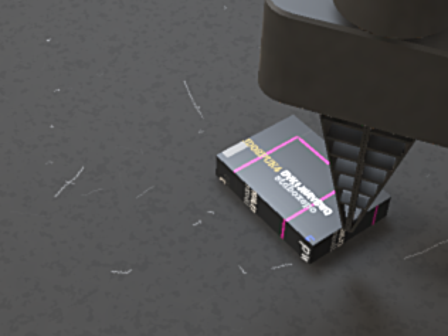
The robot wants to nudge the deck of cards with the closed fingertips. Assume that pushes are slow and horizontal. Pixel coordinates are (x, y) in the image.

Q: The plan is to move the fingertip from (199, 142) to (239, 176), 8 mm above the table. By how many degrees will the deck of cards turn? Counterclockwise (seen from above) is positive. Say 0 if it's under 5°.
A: 11
